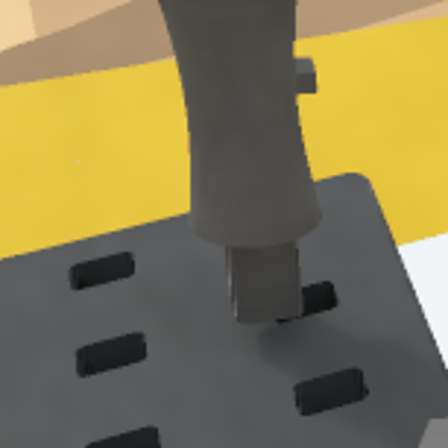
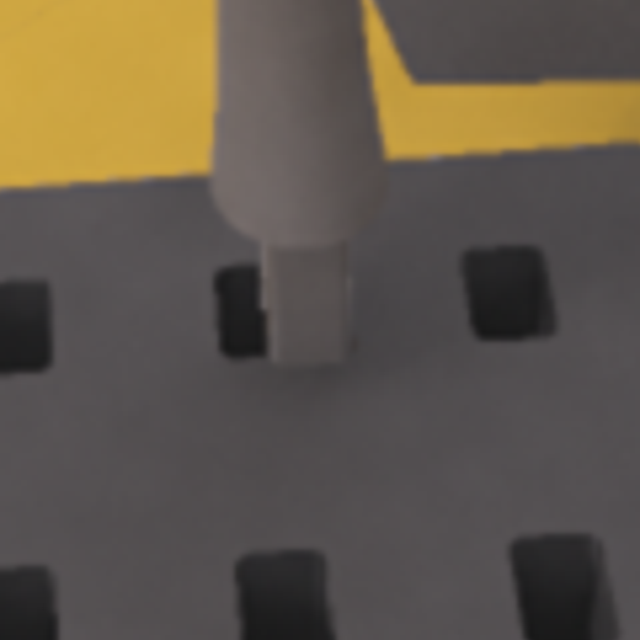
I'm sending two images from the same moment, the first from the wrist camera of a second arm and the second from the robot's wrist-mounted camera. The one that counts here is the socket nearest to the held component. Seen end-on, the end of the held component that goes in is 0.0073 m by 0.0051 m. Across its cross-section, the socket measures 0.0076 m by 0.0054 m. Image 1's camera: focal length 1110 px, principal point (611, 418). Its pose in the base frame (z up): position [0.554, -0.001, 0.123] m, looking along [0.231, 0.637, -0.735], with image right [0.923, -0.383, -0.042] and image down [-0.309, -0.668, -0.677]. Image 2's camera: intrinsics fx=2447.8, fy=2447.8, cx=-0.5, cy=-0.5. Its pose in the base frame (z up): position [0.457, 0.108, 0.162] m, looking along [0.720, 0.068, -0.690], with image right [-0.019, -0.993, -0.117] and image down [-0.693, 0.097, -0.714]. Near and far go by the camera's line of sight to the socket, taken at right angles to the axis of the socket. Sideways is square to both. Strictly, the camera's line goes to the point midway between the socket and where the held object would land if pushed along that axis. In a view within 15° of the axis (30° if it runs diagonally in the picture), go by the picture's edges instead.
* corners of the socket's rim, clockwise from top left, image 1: (267, 296), (331, 279), (340, 306), (274, 325)
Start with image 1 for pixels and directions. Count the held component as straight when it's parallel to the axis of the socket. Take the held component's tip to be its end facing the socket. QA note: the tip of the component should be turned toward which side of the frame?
Right
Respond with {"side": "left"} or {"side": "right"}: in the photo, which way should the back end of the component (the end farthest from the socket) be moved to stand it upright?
{"side": "left"}
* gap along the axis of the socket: 2.9 mm
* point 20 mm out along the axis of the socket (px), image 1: (255, 155)
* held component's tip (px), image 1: (267, 307)
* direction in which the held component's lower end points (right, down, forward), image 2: [0.11, 0.82, 0.56]
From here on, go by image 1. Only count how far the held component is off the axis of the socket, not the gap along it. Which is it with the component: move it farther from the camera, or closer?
Move it farther from the camera, 2.8 mm.
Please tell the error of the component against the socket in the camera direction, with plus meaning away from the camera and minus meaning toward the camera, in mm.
-2.8 mm
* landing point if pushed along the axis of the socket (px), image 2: (309, 354)
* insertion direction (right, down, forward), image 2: [0.12, 0.71, 0.69]
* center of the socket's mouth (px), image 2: (258, 309)
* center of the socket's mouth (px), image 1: (303, 301)
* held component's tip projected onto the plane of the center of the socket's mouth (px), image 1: (274, 326)
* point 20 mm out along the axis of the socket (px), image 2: (243, 94)
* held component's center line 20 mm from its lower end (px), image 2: (292, 64)
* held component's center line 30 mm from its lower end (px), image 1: (235, 54)
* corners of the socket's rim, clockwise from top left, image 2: (212, 266), (295, 260), (305, 354), (219, 360)
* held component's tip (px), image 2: (308, 325)
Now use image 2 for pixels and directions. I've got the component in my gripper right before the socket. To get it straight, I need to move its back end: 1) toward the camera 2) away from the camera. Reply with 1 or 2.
1
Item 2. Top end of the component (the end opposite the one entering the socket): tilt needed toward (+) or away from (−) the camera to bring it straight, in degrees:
10°
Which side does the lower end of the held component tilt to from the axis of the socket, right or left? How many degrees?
0°
